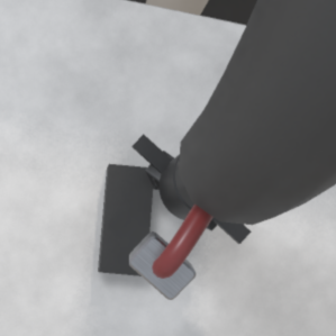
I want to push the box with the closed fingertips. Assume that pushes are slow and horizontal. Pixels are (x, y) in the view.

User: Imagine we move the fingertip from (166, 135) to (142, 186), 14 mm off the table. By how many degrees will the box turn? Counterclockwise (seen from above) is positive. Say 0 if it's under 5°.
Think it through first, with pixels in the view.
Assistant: In the view, it goes mostly down.
The center of mass is at (125, 220).
The push's line passes through the center of mass.
Pushing down, through the center of mass, slides it with almost no turn.
Answer: 0
